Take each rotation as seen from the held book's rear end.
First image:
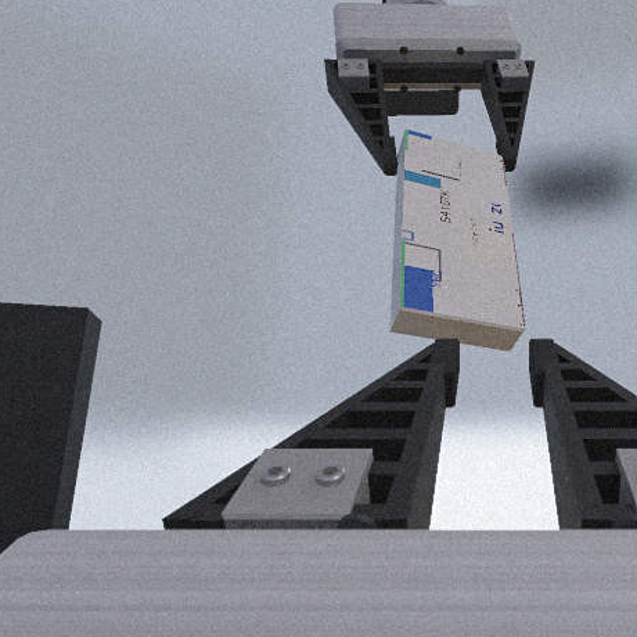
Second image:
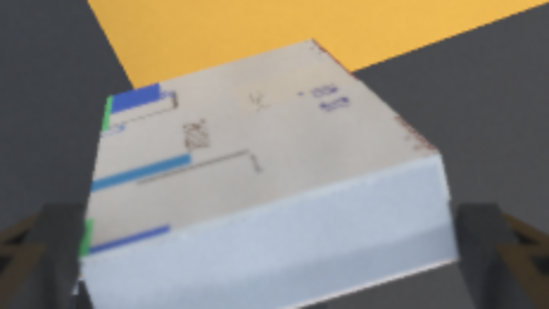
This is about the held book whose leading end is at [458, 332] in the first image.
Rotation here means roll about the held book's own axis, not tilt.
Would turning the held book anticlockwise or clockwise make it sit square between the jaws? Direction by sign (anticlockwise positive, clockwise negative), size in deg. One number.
-15

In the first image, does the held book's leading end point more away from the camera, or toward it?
toward
